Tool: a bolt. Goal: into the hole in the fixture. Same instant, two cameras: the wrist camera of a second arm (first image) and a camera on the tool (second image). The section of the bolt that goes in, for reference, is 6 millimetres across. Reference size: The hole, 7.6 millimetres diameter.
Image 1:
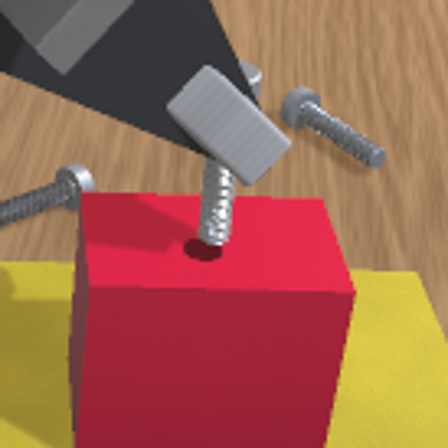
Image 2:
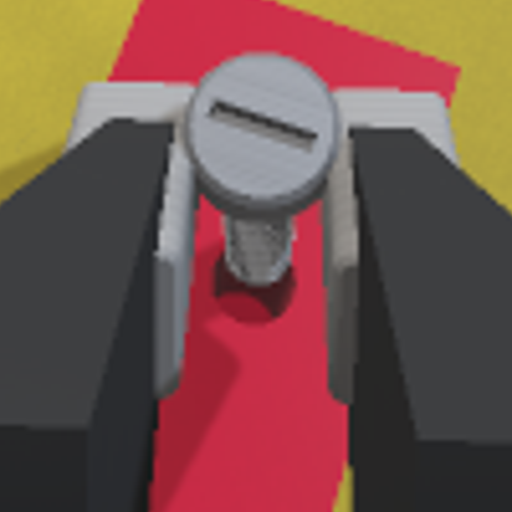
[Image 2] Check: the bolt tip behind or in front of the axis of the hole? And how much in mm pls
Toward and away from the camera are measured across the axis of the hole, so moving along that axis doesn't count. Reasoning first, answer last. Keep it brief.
Image 2: lower end at (258, 252), hole at (253, 281)
Image 1: lower end at (213, 237), hole at (202, 249)
Let g be the gap along the axis, d the offset away from image 2's camera, and s the offset to the right in image 2
s ≈ -0.4 mm
In image 2 it looks 2.4 mm out along the axis: 0.25 g + 0.97 d + 0.01 s = 2.4
In image 1 it looks 2.5 mm out along the axis: 0.83 g + 0.11 d - 0.54 s = 2.5
Solving: g = 2.5 mm, d = 1.8 mm
So: behind, 1.8 mm
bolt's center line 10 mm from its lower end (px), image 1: (218, 189)
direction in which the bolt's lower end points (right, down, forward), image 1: [-0.02, 0.89, 0.46]
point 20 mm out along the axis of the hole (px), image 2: (275, 217)
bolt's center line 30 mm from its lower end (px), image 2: (261, 141)
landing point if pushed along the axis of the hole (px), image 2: (255, 260)
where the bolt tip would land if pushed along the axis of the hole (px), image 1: (212, 248)

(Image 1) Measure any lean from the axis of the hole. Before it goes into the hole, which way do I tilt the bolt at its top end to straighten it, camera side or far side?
Camera side

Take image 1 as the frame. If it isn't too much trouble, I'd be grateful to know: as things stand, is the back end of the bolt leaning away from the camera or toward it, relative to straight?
Away

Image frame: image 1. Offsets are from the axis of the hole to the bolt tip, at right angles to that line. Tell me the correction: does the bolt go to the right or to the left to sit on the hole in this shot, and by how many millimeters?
To the left, 1.7 millimeters

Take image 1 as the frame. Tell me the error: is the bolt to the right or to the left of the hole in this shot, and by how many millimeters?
To the right, 1.7 millimeters
